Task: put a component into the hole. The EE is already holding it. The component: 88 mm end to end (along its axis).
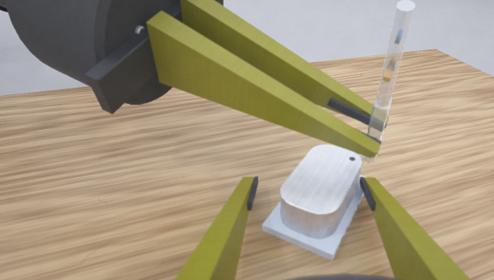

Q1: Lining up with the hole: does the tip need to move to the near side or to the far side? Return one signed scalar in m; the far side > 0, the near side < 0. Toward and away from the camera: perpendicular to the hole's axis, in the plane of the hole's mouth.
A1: 0.0009
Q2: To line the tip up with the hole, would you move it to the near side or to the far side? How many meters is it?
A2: 0.0009 m to the far side
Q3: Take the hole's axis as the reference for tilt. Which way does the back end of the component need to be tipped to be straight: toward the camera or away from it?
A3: The back end needs to be tipped away from the camera.
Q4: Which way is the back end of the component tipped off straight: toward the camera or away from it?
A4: The back end is tipped toward the camera.
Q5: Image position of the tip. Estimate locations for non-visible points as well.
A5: (368, 160)
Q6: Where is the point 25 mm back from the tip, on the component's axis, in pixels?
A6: (375, 131)
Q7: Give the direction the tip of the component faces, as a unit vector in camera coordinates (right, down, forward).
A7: [0.04, 0.58, 0.81]
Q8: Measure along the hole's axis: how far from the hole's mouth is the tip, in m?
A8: 0.0013 m
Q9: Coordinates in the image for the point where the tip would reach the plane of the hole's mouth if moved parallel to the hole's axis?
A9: (368, 162)
